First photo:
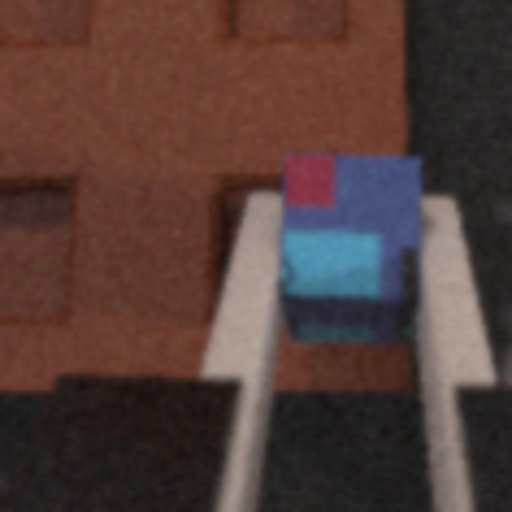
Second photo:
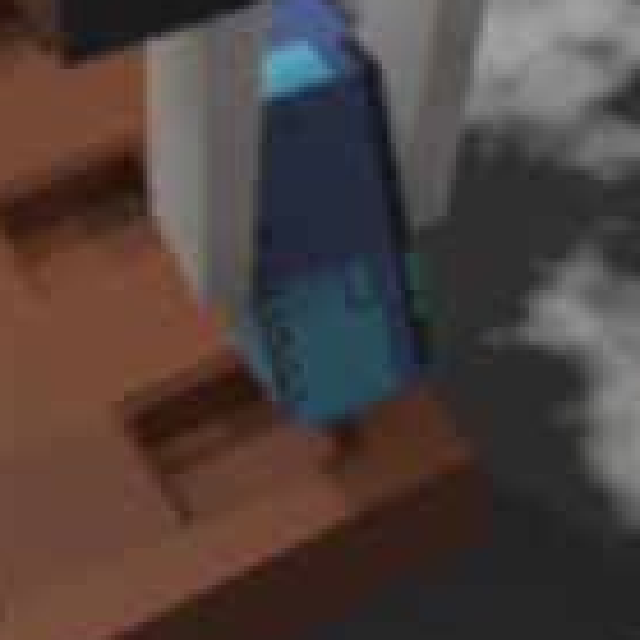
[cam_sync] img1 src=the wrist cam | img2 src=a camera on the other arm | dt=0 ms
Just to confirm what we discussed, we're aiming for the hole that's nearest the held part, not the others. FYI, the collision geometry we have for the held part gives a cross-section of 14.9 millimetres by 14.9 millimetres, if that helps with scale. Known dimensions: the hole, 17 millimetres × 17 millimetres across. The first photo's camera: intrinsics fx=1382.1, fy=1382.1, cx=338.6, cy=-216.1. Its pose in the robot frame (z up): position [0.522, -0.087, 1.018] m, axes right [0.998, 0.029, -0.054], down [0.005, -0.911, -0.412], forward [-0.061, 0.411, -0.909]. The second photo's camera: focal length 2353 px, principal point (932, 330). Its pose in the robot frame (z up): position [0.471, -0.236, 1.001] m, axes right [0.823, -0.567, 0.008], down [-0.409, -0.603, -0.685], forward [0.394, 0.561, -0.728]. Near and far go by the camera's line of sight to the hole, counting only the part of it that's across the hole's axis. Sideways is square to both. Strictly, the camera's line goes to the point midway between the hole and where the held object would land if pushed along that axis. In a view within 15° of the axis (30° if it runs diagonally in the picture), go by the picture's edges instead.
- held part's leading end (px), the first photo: (350, 282)
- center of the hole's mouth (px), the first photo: (278, 247)
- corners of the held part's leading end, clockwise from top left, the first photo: (295, 222), (407, 224), (407, 345), (290, 342)
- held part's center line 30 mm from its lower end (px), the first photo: (350, 239)
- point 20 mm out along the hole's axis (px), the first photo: (263, 230)
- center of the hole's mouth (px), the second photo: (235, 421)
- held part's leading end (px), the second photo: (337, 364)
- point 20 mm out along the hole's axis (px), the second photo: (192, 284)
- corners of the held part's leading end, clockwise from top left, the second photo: (237, 351), (374, 296), (438, 377), (298, 437)
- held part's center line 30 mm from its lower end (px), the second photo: (284, 124)
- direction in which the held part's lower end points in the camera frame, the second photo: [-0.01, 0.74, 0.67]
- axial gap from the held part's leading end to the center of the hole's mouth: 6.7 mm
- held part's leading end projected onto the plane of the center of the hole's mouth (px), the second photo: (348, 408)
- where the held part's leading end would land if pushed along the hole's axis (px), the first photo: (352, 286)

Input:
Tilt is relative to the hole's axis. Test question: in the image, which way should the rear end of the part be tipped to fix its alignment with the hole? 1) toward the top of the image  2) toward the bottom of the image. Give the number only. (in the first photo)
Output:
2

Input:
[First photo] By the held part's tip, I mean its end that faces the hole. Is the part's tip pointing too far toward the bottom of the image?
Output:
Yes

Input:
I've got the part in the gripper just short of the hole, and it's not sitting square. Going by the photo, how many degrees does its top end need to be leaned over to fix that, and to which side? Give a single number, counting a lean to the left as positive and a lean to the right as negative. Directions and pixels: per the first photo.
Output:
3°

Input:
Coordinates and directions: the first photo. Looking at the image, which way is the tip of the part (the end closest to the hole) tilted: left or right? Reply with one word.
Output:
left

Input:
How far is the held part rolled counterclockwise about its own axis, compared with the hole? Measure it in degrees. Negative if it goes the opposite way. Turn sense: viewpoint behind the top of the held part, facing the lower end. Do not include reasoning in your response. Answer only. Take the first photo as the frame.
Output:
-1

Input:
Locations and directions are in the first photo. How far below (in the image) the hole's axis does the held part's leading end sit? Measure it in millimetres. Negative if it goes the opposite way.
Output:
5.1

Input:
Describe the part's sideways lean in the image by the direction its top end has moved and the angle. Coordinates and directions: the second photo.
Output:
Right, 2°

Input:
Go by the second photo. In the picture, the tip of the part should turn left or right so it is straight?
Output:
right
